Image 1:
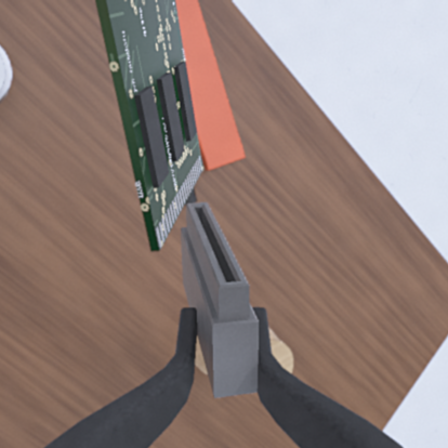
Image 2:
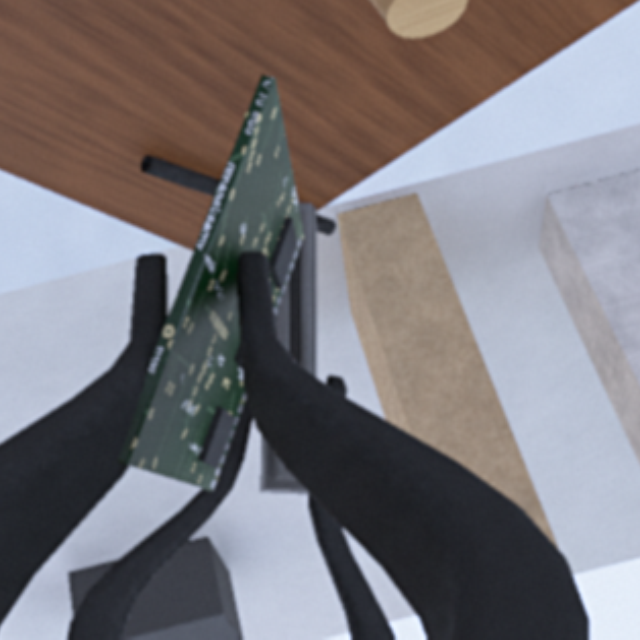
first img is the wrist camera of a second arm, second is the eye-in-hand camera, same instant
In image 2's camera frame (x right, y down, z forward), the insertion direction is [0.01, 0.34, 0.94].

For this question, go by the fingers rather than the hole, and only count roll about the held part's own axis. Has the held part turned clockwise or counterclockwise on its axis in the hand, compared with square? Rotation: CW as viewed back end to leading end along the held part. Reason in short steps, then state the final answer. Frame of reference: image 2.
Across its leading end, its midline runs from [208, 487] to [298, 235]
Square in the fingers, that would run from [260, 497] to [250, 229]
So it's rolled about 22° clockwise
So: Clockwise

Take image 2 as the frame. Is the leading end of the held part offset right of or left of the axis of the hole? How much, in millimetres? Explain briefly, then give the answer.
Leading end at [255, 357], hole at [294, 333]
Gap along the axis ≈ 9.9 mm
Pushed straight in, it lands at [252, 366]
Its miss has a component of 42.9 px left
Scale that way ≈ 5.92 px/mm
Offset = 42.9 / 5.92 = 7.2 mm
So: 7.2 mm left

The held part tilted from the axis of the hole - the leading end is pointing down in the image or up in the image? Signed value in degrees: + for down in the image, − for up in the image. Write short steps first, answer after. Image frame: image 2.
Leading end at [255, 357]
50 mm back along its center line: [215, 288]
If it were straight, that would be at [273, 287]
The difference has a component of 0.4 px up in the image
At about 8.54 px/mm, that's 0.4 / 8.54 = 0.0 mm
Its back end leans asin(0.0 / 50) = 0° that way
So: 0

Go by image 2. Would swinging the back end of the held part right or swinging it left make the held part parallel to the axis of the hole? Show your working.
Leading end at [255, 357]
50 mm back along its center line: [215, 288]
If it were straight, that would be at [273, 287]
The difference has a component of 58.1 px left
At about 8.71 px/mm, that's 58.1 / 8.71 = 6.7 mm
Its back end leans asin(6.7 / 50) = 8° that way, so its leading end points right
So: Right

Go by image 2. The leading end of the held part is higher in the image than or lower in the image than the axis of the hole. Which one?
Lower

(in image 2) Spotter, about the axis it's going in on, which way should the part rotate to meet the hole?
Counterclockwise
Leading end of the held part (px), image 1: [181, 204]
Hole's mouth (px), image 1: [212, 236]
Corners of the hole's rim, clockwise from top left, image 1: [194, 205], [201, 204], [237, 279], [226, 280]
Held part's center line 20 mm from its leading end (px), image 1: [162, 103]
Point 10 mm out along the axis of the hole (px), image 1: [211, 192]
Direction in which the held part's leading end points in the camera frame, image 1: [0.14, 0.89, 0.44]
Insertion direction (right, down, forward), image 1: [0.01, 0.91, 0.42]
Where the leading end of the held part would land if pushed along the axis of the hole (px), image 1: [183, 249]
